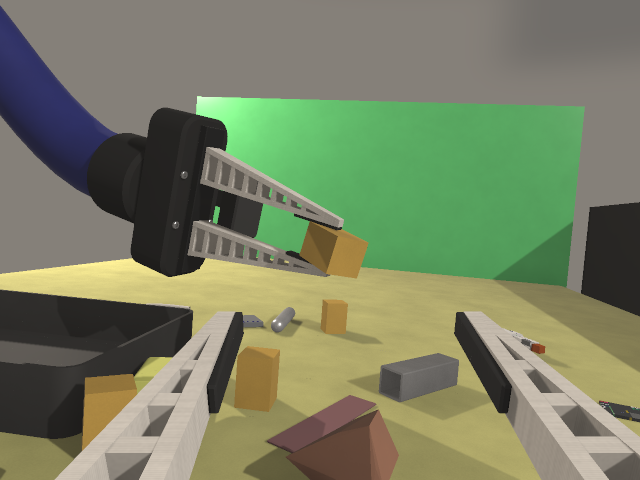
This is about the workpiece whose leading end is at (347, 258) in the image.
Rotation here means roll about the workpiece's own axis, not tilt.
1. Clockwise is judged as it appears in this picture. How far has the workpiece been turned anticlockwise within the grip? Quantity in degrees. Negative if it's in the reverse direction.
-5
